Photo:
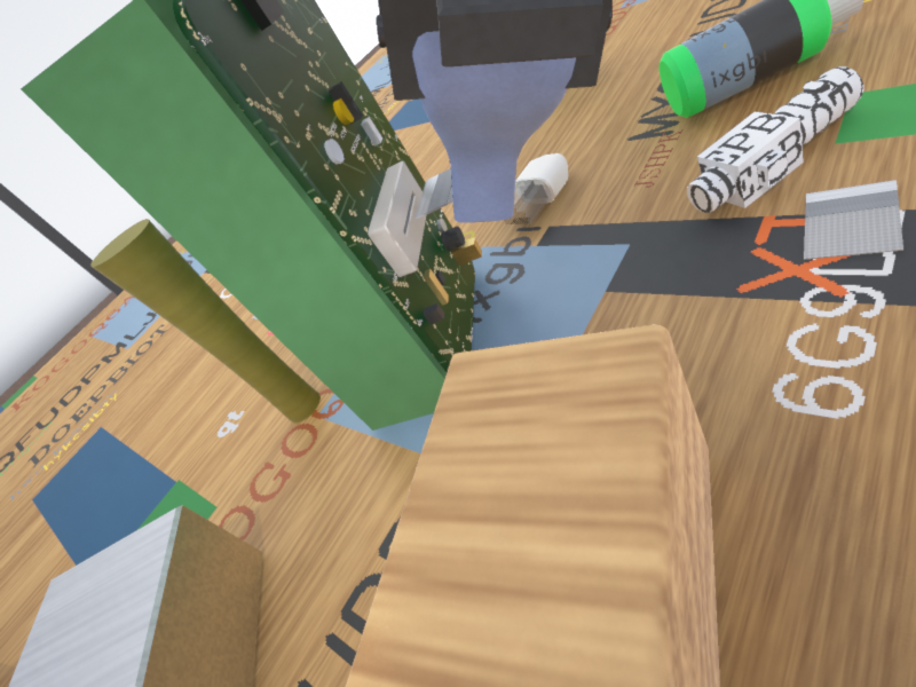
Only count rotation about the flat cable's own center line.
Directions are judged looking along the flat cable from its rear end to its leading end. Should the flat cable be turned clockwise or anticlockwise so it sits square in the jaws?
anticlockwise

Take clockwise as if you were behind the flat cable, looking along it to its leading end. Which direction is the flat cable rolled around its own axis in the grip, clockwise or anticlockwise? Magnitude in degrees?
15° clockwise
